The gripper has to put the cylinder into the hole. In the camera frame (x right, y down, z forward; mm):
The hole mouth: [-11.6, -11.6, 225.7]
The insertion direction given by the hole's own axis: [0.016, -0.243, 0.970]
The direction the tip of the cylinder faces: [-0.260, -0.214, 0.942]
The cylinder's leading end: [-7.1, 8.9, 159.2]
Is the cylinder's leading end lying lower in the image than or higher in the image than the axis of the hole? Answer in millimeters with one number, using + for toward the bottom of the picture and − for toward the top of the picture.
3.8
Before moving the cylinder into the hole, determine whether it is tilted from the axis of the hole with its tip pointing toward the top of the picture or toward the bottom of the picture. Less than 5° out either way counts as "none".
none
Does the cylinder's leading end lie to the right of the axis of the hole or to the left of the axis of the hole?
Right
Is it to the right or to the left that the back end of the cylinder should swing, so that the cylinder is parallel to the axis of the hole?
Left
